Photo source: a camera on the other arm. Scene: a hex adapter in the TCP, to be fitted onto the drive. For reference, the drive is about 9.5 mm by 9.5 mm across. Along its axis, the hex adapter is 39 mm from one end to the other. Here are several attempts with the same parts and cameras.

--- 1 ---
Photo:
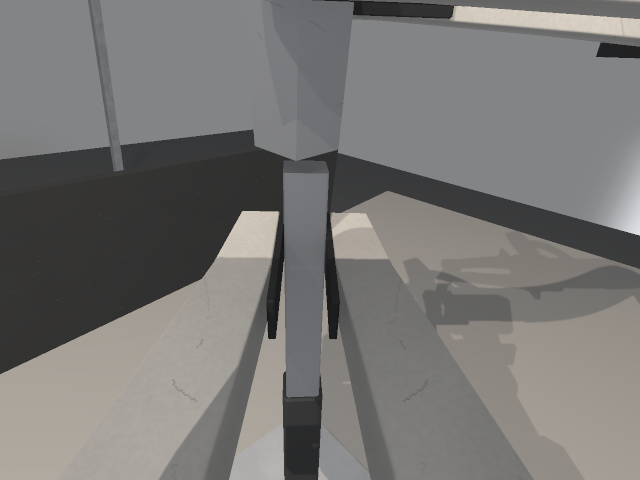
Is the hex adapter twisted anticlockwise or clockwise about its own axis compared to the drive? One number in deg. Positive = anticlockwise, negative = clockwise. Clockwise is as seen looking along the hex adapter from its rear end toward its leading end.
-2.3
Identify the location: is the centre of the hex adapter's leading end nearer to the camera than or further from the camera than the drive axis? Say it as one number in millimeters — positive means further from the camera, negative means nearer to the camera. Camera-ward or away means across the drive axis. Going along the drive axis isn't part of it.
0.0
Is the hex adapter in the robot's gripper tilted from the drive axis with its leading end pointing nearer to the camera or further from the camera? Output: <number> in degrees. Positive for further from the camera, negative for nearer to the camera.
17.4
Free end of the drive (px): (305, 166)
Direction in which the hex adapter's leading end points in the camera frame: [-0.06, 0.71, 0.71]

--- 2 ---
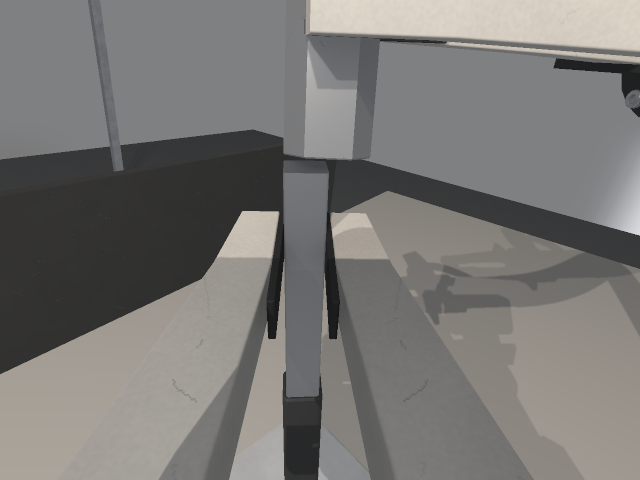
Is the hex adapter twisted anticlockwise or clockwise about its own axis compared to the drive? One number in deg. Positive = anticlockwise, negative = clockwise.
26.0
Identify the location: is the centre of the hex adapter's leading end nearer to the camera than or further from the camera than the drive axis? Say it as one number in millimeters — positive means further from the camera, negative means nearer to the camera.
2.4
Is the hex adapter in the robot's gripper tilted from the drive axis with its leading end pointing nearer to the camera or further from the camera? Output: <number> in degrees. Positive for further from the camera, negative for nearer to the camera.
-10.9
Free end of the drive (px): (305, 166)
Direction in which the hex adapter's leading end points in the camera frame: [-0.05, 0.96, 0.29]

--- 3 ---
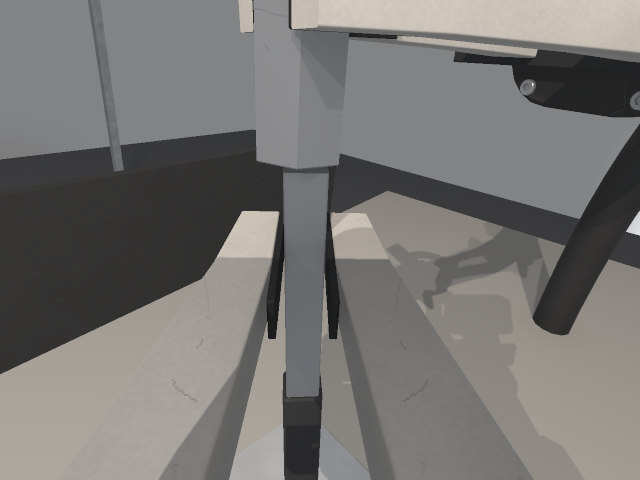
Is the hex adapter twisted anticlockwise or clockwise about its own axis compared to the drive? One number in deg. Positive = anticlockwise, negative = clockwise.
-3.1
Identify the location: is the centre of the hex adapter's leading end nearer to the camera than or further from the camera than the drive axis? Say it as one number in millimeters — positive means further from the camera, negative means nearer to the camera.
-0.1
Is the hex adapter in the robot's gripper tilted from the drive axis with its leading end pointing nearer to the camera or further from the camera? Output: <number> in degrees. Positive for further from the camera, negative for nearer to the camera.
-1.6
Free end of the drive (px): (305, 166)
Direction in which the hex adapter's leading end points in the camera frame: [-0.06, 0.90, 0.44]

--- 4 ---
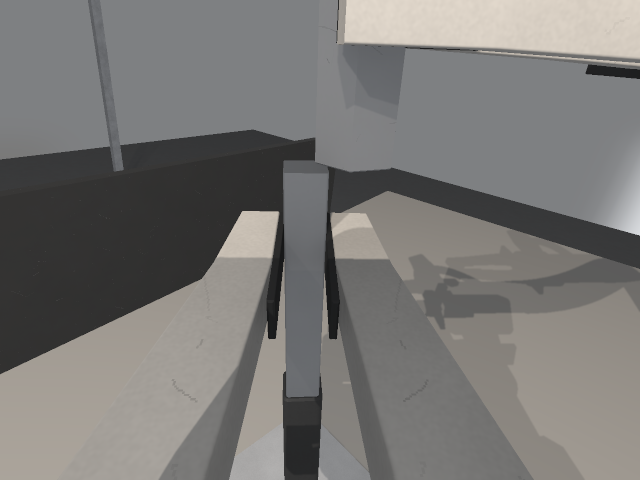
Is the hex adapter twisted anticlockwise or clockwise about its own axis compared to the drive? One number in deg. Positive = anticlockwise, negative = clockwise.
-14.9
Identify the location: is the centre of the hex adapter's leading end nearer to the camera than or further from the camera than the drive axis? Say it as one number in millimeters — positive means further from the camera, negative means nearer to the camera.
5.8
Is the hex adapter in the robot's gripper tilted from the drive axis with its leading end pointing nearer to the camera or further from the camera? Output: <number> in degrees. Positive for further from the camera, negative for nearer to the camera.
0.0
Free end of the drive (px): (305, 166)
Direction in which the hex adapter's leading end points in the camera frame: [-0.03, 0.89, 0.46]

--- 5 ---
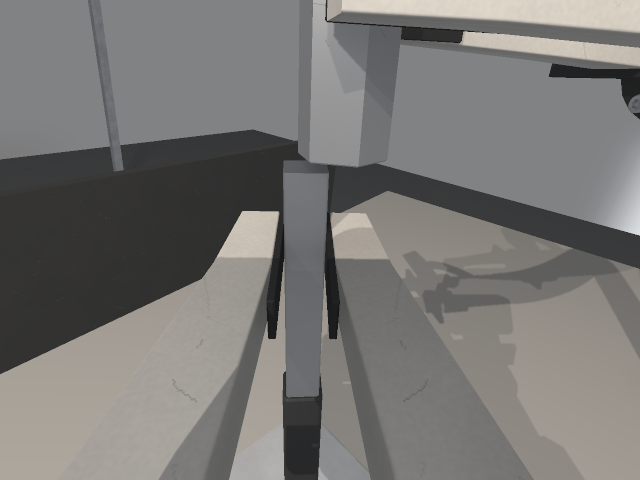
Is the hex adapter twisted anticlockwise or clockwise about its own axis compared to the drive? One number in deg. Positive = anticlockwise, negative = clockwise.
12.3
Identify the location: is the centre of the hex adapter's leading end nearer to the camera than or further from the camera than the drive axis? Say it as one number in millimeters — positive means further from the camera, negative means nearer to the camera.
-1.0
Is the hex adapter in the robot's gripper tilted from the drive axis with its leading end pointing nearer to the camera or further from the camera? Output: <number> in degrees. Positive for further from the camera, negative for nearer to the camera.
-3.3
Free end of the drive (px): (305, 166)
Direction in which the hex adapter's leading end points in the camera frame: [-0.04, 0.91, 0.41]

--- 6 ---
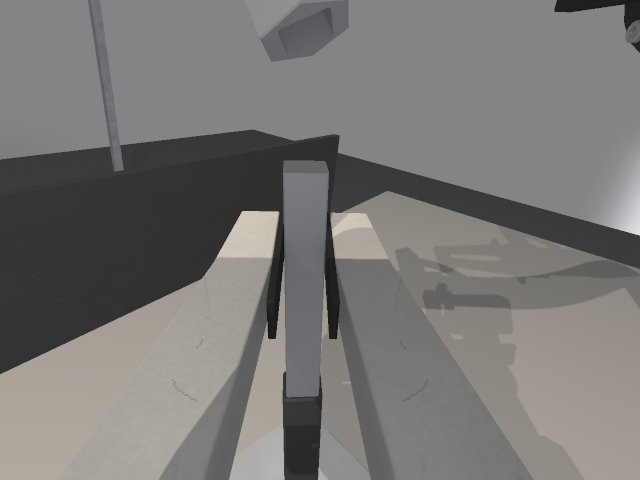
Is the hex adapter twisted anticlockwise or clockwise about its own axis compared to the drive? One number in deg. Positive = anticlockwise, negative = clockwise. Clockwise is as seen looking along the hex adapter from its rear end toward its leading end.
-4.5
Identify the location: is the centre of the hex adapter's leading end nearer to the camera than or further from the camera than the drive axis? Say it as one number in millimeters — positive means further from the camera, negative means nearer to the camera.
-0.1
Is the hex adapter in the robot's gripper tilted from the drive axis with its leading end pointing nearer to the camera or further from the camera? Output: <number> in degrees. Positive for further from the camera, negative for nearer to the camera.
-27.6
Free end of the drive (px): (305, 166)
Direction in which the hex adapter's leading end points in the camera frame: [0.36, 0.93, 0.02]

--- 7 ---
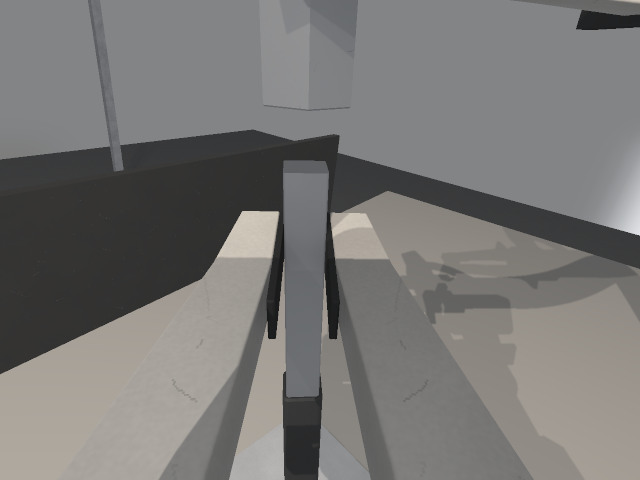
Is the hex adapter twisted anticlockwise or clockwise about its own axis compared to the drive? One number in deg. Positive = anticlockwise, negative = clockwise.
0.0
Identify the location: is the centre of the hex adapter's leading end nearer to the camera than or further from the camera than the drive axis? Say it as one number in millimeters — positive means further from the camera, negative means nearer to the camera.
0.0
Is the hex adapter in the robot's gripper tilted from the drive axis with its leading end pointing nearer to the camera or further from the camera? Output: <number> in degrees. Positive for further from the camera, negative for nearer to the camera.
0.0
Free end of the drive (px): (305, 166)
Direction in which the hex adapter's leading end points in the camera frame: [-0.03, 0.89, 0.46]
